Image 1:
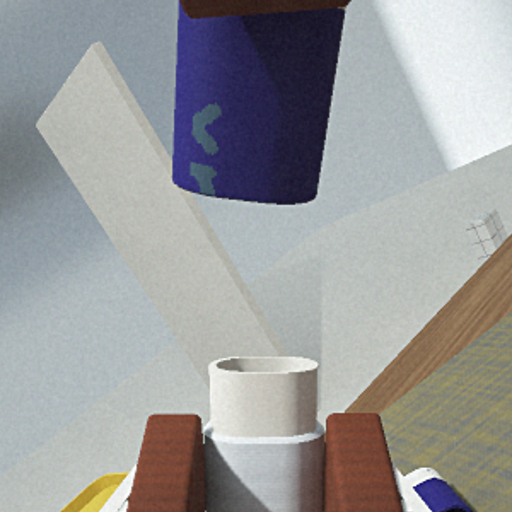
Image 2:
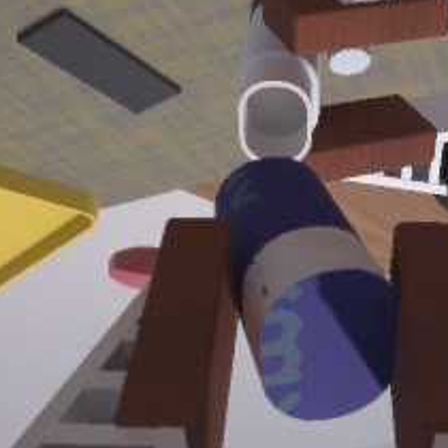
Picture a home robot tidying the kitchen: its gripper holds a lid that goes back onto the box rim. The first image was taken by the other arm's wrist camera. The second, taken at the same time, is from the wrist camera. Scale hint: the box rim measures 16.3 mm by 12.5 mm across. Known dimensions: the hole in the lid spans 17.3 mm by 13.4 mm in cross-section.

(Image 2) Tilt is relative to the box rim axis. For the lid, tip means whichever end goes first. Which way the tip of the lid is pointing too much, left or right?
It points too much to the left.
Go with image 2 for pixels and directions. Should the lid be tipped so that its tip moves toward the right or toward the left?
Its tip should move toward the right.
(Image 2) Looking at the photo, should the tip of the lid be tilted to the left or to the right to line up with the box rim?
To the right.
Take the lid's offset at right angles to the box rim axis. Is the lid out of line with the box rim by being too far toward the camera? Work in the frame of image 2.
No
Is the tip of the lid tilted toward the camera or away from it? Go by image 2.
away
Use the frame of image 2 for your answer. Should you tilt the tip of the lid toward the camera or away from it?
toward
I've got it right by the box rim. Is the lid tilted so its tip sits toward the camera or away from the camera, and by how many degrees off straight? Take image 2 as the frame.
Tip away from the camera, 9°
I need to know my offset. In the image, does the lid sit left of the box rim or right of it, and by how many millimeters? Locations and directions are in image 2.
Right of it, 0.7 mm
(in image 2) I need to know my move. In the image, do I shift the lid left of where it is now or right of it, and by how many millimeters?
Left of it, 0.7 mm
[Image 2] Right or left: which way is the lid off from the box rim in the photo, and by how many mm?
Right, 0.7 mm
